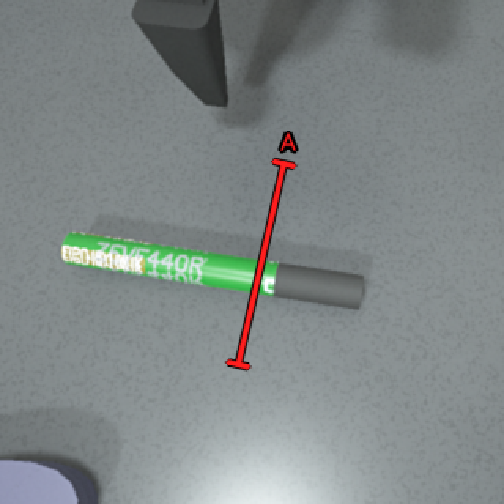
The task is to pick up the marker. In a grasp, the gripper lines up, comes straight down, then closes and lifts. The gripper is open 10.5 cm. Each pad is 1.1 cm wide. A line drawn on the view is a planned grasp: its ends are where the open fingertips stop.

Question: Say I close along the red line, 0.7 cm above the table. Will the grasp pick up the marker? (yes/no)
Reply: yes
